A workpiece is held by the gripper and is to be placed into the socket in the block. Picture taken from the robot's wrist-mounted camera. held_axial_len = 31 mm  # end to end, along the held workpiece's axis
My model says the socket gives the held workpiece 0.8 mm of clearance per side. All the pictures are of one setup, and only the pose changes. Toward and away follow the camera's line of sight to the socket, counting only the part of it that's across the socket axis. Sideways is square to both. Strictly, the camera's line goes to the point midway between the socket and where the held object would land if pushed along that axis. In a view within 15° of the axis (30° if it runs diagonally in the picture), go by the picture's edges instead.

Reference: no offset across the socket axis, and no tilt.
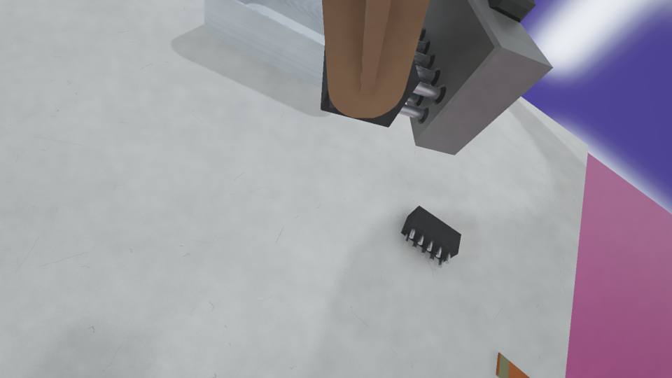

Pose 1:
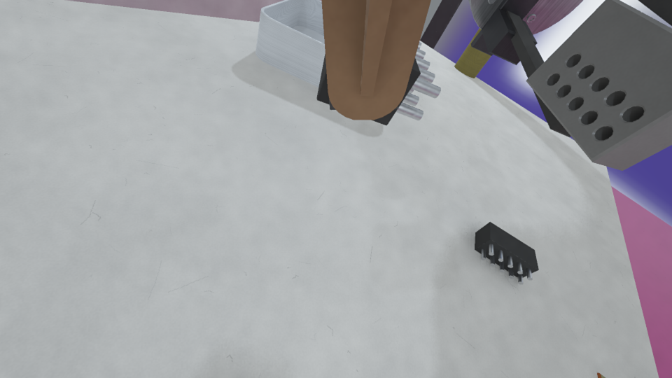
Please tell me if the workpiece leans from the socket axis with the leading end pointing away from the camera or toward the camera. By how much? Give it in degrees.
4 degrees toward
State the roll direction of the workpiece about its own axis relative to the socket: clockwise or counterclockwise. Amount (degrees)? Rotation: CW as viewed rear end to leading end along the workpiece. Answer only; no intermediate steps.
3 degrees counterclockwise
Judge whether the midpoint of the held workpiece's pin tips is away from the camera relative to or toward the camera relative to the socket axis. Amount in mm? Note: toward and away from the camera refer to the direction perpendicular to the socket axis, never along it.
5 mm away
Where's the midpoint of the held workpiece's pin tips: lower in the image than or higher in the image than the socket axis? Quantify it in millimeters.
12 mm lower
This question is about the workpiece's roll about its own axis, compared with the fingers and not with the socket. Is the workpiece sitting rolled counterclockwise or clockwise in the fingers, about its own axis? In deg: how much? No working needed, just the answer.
7 degrees counterclockwise
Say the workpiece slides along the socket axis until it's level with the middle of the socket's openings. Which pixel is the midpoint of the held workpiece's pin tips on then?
[551, 121]

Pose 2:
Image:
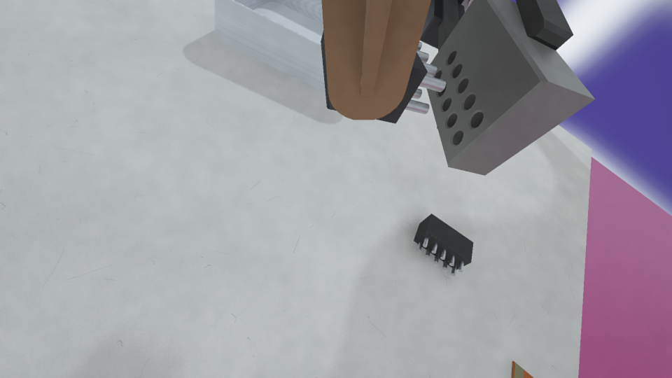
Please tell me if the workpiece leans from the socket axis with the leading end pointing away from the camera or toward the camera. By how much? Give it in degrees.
3 degrees away
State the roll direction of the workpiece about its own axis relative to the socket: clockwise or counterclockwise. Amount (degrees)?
6 degrees counterclockwise
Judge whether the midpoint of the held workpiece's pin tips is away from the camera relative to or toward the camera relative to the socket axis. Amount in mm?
5 mm away
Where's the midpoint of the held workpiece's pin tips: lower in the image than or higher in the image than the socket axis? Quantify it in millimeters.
4 mm higher
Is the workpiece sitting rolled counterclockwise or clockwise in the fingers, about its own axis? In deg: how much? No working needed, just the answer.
6 degrees counterclockwise
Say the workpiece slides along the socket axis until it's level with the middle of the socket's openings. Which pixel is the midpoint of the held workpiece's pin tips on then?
[451, 81]

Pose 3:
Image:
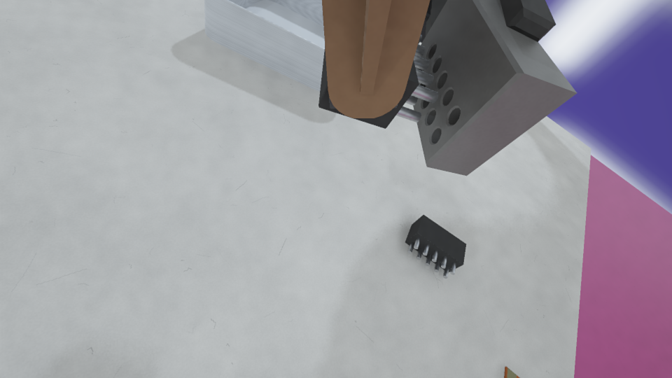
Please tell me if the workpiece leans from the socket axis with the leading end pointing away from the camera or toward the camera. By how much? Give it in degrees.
0 degrees
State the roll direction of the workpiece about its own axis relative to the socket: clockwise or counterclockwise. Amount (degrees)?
0 degrees
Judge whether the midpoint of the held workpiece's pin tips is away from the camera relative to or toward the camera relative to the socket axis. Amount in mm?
7 mm away
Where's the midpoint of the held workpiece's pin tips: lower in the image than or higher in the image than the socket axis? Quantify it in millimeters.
3 mm higher
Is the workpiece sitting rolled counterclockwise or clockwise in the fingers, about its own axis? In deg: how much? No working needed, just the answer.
0 degrees
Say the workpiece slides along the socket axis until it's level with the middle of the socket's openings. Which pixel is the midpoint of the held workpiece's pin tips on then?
[427, 79]

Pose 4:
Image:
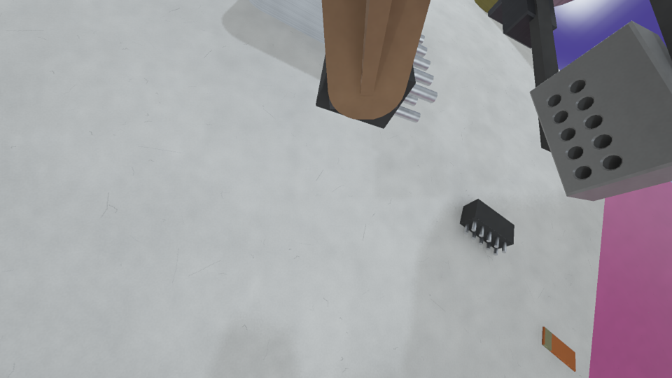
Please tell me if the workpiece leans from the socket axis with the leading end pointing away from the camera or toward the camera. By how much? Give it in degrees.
6 degrees toward
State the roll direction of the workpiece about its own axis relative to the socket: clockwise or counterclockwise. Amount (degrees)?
9 degrees counterclockwise
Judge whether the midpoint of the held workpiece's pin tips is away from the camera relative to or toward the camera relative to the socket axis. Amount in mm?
13 mm away
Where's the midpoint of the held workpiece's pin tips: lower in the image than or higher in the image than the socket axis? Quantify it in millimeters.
1 mm higher
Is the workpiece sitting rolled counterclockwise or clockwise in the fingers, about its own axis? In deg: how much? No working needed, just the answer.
0 degrees
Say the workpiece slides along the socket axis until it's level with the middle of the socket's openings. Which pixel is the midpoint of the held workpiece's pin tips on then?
[548, 116]

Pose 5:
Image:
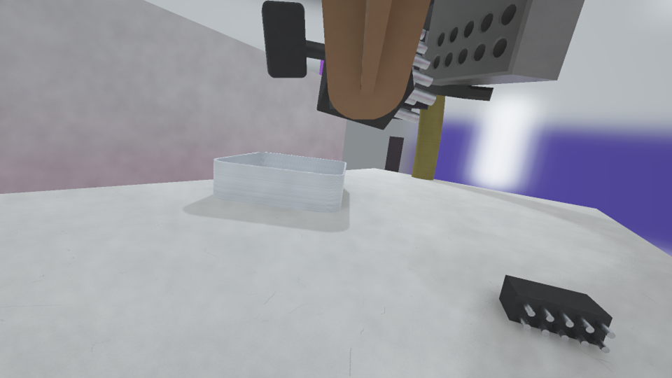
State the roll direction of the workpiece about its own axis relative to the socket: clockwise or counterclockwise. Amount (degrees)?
44 degrees clockwise
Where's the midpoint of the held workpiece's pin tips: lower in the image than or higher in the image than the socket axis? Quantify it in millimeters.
11 mm lower
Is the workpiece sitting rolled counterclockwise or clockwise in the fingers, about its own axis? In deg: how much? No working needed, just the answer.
5 degrees clockwise
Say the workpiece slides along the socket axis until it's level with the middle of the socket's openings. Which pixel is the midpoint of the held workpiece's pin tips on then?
[457, 79]

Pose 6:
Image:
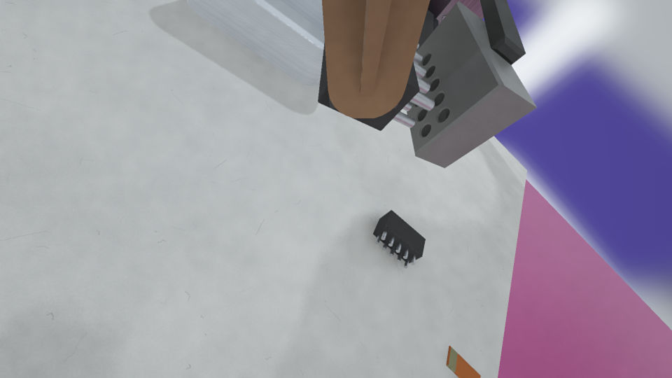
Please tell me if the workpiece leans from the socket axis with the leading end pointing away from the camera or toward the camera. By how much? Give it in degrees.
1 degree toward
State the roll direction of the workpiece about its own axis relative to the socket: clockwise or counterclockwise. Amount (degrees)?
0 degrees
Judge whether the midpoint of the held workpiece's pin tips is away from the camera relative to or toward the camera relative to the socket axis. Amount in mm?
5 mm toward
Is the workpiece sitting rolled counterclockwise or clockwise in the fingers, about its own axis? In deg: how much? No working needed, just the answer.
0 degrees
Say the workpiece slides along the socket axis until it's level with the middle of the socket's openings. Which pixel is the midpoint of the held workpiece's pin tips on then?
[433, 94]

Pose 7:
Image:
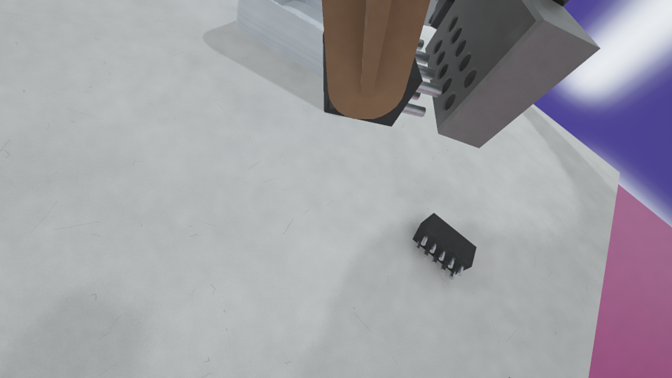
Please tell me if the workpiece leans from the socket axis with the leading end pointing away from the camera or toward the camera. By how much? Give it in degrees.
8 degrees away
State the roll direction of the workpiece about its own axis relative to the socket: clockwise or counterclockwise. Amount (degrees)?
0 degrees
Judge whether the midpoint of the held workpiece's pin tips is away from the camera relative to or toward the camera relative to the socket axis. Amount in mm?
3 mm away
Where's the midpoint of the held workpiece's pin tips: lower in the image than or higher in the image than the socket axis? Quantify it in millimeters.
6 mm lower
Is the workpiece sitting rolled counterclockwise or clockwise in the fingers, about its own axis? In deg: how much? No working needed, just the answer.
0 degrees
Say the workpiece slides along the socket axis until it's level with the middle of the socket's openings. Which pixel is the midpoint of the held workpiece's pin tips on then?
[437, 77]
